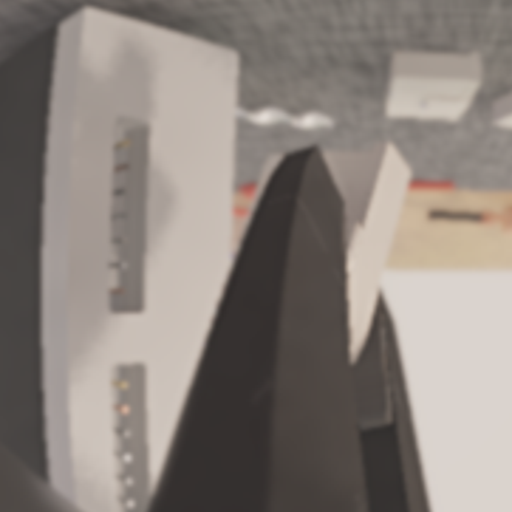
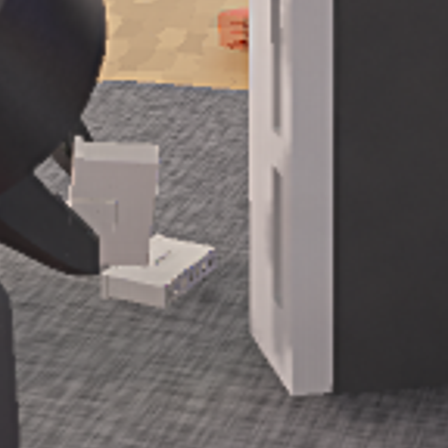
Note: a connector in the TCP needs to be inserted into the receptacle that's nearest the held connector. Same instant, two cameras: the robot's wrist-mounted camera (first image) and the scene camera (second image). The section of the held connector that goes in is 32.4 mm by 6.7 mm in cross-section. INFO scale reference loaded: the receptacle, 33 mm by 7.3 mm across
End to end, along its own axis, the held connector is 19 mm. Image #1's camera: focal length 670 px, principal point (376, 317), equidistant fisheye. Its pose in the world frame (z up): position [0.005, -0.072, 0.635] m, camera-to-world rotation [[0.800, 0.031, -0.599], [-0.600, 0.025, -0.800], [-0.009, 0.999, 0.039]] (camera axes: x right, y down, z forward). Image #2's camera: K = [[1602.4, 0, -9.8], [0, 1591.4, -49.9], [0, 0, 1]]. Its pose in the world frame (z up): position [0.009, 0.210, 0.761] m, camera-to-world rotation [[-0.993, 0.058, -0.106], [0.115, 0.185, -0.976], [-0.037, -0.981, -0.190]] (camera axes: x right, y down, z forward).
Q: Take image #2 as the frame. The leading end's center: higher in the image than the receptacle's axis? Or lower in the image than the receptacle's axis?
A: higher
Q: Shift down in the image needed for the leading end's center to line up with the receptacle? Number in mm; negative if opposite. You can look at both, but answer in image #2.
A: +9
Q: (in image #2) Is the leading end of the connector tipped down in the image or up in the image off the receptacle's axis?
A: down
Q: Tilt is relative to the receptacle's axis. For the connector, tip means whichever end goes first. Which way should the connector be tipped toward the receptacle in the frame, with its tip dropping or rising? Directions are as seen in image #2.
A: rising
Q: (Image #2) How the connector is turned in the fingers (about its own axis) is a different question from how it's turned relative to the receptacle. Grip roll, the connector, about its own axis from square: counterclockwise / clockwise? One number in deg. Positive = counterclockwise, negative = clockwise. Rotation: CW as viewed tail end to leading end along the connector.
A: +20
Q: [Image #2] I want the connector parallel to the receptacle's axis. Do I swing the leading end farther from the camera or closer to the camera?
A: farther
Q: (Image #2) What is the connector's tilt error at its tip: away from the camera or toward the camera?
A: The tip is off by 6° toward the camera.
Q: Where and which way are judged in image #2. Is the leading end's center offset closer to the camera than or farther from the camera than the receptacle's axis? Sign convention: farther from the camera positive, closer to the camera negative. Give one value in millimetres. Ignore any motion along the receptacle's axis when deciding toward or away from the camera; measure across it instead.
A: -3
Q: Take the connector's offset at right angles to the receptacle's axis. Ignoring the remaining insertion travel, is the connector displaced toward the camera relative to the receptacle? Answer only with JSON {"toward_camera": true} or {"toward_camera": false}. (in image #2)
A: {"toward_camera": true}
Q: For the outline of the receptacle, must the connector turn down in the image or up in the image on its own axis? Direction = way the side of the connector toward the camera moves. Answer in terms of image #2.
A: up
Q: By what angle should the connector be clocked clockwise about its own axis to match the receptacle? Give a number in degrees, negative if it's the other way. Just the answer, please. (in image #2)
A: -23
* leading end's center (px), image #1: (244, 267)
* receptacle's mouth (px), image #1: (129, 214)
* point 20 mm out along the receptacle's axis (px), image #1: (202, 203)
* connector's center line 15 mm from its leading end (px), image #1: (338, 274)
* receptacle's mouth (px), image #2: (276, 237)
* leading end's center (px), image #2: (153, 206)
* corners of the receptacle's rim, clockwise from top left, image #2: (271, 164), (281, 174), (281, 310), (272, 297)
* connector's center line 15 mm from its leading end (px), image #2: (87, 203)
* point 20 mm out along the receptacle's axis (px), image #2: (192, 243)
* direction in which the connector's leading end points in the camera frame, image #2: [1.00, 0.04, -0.02]
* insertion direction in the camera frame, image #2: [0.99, -0.06, 0.11]
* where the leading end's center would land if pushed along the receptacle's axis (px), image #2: (275, 197)
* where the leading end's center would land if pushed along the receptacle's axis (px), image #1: (131, 271)
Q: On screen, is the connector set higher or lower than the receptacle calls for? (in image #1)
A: lower
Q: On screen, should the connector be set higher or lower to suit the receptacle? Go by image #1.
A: higher
